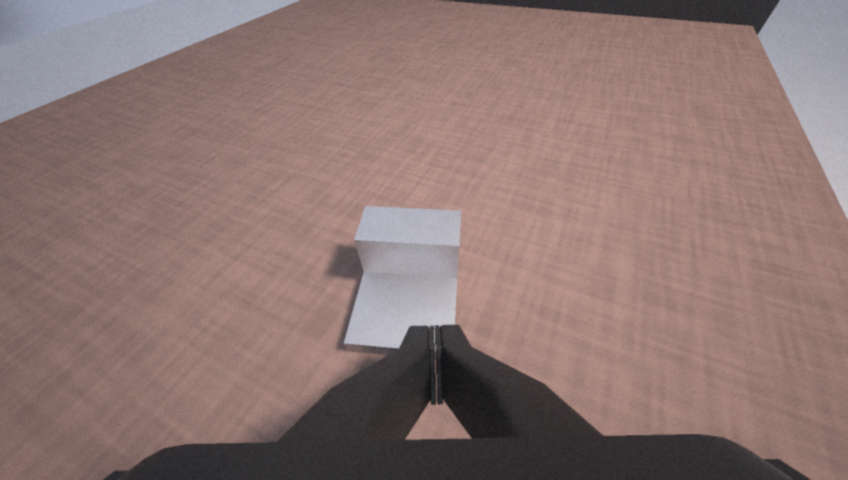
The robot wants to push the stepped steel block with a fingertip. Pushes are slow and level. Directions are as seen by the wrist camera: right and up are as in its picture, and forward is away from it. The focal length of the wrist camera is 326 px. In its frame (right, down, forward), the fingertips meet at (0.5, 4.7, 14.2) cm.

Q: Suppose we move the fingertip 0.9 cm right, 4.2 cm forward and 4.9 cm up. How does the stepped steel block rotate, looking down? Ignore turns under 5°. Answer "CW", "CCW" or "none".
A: CCW
